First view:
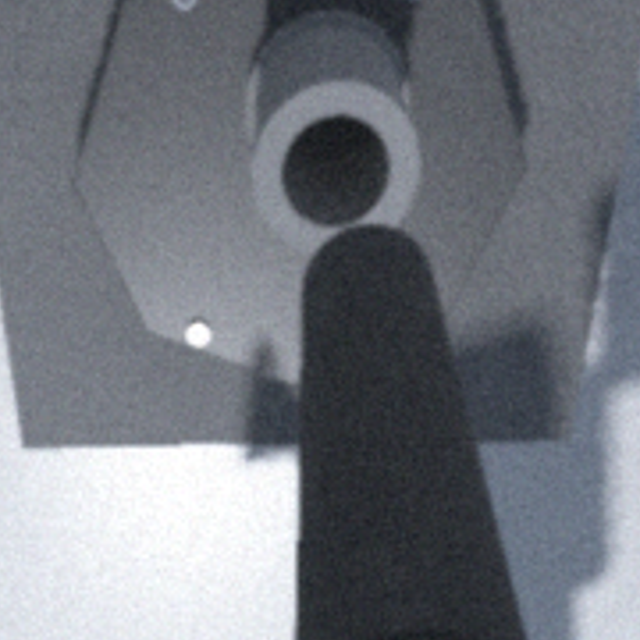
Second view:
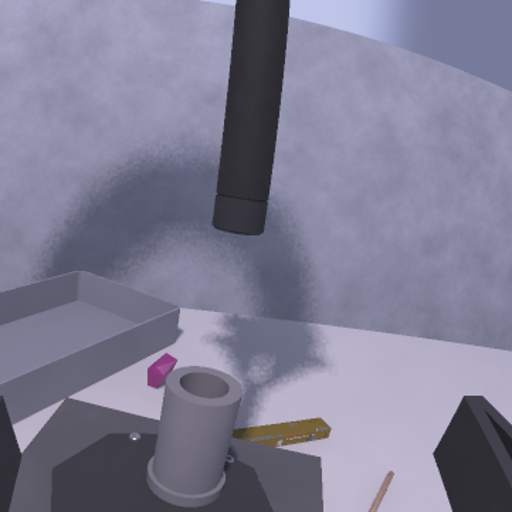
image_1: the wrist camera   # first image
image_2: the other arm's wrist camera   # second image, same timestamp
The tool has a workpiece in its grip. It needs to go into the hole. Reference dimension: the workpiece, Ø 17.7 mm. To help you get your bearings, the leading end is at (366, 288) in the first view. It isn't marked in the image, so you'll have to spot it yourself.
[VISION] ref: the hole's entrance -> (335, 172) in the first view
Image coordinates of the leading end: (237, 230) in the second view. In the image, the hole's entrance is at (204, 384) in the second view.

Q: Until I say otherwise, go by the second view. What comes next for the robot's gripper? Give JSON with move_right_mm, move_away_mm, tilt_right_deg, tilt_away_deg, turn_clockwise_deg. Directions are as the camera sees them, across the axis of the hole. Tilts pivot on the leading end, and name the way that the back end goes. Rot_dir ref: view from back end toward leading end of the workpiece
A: {"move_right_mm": -1.8, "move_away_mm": -2.5, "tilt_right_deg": 1, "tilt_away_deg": -3, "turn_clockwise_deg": 0}
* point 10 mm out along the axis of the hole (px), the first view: (338, 191)
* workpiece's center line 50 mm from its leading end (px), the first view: (385, 454)
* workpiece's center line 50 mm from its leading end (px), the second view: (255, 85)
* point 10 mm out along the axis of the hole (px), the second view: (209, 361)
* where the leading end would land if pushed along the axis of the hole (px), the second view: (209, 382)
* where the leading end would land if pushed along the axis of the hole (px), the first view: (345, 156)

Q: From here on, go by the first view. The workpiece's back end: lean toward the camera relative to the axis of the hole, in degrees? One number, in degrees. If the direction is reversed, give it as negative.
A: 3
